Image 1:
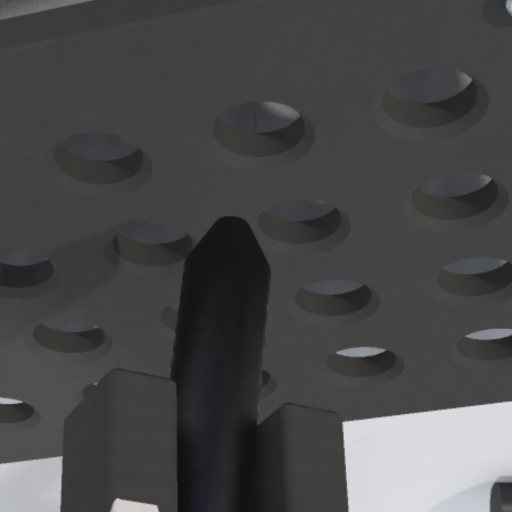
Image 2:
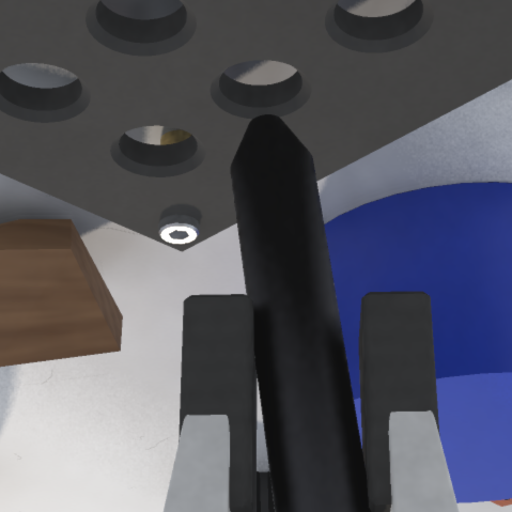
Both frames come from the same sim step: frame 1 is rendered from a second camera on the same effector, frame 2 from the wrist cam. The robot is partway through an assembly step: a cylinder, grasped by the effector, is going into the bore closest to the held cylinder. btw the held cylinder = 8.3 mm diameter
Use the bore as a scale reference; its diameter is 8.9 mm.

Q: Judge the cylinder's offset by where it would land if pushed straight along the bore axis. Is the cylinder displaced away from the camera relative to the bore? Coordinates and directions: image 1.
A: Yes
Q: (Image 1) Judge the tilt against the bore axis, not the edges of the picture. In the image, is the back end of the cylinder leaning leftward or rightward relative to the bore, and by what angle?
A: Leftward, 5°
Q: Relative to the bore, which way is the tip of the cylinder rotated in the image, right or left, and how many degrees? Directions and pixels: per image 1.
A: Right, 5 degrees
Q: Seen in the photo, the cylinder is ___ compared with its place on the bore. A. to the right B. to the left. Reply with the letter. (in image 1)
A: B
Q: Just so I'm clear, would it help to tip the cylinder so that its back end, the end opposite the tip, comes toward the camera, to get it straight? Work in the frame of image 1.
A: No
